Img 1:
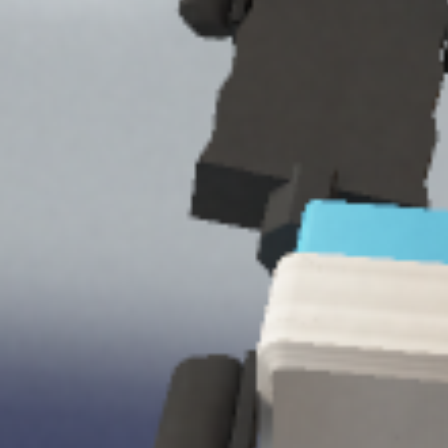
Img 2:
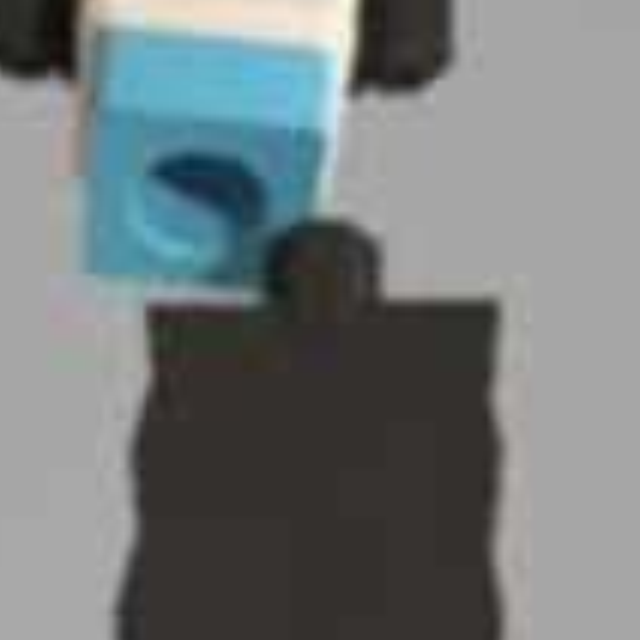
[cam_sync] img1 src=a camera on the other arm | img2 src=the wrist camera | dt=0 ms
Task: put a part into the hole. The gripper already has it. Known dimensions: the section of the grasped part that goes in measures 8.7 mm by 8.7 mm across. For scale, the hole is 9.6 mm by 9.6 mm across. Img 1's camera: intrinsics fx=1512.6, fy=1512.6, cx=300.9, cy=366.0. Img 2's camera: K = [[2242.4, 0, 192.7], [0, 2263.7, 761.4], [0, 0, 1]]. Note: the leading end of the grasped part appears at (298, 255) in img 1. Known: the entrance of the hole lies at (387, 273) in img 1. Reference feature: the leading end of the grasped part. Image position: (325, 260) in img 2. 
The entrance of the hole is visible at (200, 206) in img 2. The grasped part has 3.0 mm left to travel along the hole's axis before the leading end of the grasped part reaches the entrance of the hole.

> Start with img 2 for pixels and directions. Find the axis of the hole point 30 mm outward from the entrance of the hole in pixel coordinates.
(173, 536)
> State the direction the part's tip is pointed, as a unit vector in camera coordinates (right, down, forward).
[0.06, -0.85, 0.52]
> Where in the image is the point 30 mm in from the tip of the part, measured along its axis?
(311, 597)
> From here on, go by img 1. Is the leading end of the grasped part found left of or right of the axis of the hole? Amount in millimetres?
Left, 9.3 mm
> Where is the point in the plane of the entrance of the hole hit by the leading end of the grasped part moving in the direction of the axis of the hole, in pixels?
(295, 274)
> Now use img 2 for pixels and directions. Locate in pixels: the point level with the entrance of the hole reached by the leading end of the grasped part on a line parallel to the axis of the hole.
(326, 230)
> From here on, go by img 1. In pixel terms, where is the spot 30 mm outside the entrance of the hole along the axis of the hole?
(410, 109)
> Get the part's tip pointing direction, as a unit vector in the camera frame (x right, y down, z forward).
[-0.13, 0.68, -0.72]
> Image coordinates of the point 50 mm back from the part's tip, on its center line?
(349, 11)
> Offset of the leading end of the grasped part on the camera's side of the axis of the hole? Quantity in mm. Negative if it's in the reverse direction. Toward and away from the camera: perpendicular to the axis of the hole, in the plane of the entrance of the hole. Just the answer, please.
-2.2
